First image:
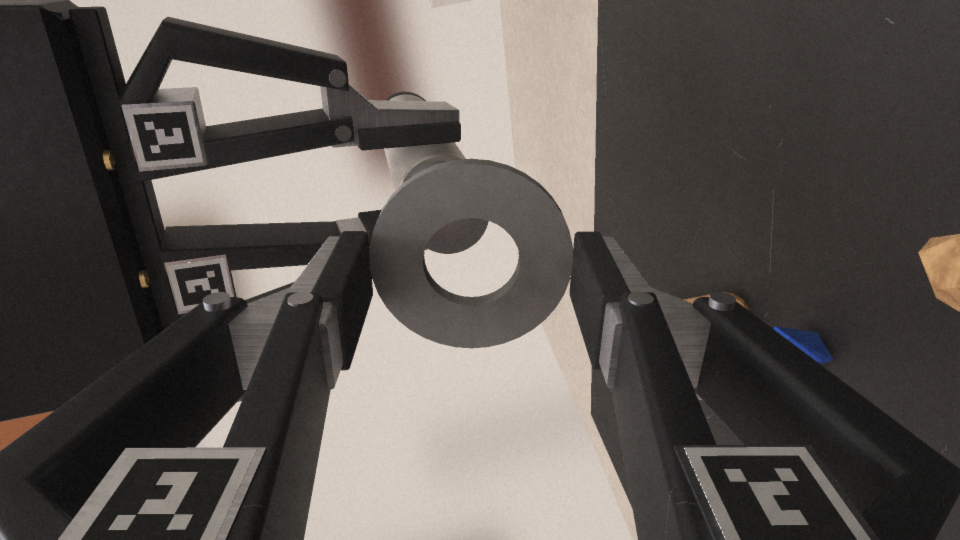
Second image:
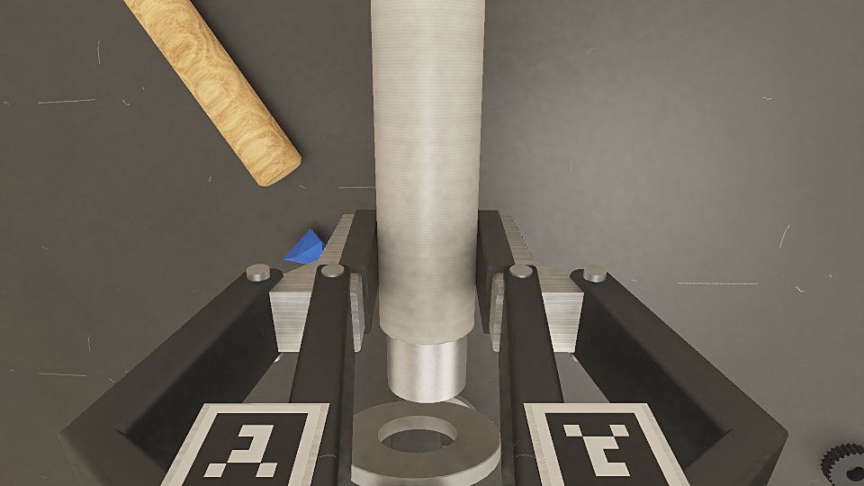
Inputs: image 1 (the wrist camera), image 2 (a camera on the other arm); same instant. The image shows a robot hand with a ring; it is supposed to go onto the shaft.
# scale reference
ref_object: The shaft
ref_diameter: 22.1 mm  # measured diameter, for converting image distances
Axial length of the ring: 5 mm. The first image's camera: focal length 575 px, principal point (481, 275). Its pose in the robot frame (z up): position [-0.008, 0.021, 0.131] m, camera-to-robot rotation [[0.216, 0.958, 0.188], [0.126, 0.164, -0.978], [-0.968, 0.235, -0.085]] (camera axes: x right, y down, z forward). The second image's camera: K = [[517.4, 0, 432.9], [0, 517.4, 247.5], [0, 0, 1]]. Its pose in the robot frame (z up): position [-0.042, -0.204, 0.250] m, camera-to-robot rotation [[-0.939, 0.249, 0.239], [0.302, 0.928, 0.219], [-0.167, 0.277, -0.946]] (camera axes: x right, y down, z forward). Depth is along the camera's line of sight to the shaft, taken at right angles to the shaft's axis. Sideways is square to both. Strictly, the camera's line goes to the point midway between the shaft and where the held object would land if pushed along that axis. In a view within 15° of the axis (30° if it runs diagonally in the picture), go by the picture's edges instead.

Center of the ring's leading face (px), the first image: (471, 255)
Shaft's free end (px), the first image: (450, 217)
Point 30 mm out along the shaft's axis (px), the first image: (472, 264)
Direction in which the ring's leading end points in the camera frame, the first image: [-0.02, -0.46, 0.89]
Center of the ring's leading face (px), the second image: (417, 432)
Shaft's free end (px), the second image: (426, 379)
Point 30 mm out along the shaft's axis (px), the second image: (426, 466)
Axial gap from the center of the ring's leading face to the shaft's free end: 19.5 mm
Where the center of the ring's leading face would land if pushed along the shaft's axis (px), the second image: (417, 375)
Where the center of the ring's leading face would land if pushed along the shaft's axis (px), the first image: (457, 226)

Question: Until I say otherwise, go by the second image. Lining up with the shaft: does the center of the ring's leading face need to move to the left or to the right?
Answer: Right

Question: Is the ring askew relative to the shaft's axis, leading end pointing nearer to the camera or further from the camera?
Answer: Further

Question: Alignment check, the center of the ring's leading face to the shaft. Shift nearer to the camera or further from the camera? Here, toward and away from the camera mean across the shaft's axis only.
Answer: Nearer

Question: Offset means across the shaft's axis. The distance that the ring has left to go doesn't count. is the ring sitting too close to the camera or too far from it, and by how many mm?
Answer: too far from the camera, 2.0 mm
